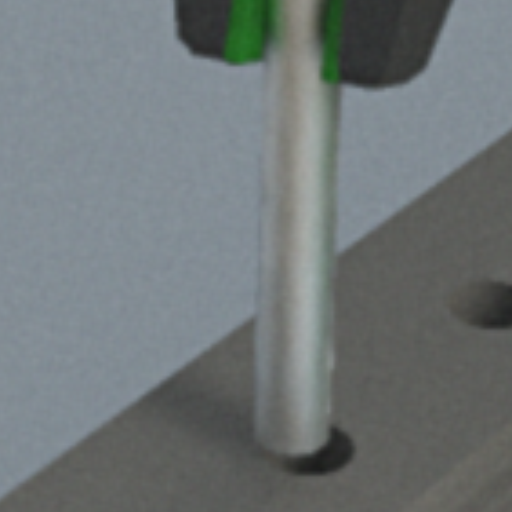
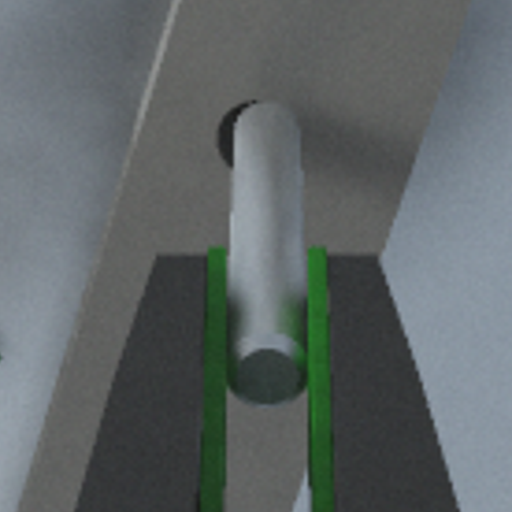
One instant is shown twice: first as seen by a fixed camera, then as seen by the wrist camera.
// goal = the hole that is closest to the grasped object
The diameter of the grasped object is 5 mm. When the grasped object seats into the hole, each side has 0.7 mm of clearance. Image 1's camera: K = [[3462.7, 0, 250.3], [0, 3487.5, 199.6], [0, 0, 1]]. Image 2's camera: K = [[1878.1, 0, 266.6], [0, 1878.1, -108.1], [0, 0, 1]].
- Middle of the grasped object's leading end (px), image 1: (290, 441)
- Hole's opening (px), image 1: (307, 447)
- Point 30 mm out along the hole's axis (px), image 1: (327, 53)
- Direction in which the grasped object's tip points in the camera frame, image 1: [-0.02, 0.86, 0.52]
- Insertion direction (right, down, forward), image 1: [-0.03, 0.85, 0.52]
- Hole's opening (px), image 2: (257, 139)
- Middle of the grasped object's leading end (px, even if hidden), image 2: (267, 128)
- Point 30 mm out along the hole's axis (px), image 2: (249, 324)
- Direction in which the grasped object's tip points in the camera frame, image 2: [0.00, -0.26, 0.96]
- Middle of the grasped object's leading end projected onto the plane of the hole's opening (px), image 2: (267, 122)
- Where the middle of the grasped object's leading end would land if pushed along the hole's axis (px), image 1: (289, 456)
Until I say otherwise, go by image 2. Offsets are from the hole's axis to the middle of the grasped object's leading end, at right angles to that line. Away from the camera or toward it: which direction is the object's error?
Toward the camera.
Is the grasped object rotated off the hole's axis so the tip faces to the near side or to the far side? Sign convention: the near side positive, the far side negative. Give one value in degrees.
0
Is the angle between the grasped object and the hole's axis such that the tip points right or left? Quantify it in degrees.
Left, 1 deg
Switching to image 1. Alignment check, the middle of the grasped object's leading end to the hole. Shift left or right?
Right
